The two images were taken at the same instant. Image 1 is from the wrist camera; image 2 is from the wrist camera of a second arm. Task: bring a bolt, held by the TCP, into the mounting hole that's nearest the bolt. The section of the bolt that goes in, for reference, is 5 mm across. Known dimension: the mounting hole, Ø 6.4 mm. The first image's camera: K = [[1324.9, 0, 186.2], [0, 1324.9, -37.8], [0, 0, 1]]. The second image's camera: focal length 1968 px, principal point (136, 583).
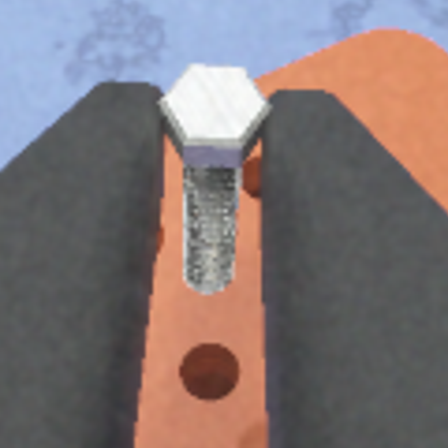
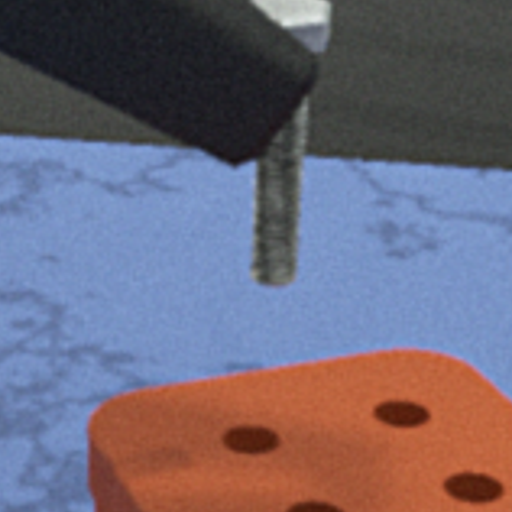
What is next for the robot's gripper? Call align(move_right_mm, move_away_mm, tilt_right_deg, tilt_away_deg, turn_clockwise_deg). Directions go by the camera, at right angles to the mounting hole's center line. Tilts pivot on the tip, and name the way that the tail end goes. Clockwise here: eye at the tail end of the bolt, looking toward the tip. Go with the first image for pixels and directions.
align(-0.2, -1.5, -2, 0, 0)
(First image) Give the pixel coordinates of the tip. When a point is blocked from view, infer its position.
(208, 271)
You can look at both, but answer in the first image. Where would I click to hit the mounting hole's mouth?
(209, 371)
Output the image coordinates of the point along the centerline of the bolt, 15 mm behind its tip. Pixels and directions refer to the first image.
(211, 189)
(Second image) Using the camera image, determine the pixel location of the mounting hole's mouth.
(250, 439)
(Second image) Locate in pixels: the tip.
(273, 277)
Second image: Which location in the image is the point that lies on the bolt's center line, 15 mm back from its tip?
(280, 138)
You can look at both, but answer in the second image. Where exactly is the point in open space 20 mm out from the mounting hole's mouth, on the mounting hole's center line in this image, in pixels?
(259, 268)
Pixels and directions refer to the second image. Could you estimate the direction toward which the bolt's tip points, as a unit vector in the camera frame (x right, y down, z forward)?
[-0.01, 0.81, 0.58]
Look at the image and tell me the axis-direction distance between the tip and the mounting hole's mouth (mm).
19 mm
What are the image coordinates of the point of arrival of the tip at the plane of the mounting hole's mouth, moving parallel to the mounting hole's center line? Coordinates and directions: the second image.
(264, 441)
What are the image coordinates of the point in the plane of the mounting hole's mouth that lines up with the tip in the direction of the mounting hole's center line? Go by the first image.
(211, 357)
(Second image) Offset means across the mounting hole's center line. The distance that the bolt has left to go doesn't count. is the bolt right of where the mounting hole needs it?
yes
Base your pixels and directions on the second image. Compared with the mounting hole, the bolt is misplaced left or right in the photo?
Right
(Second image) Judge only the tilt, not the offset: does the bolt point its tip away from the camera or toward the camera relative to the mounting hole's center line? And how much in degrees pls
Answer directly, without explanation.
Away, 2°
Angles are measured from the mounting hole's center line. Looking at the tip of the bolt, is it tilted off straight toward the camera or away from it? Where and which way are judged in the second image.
Away
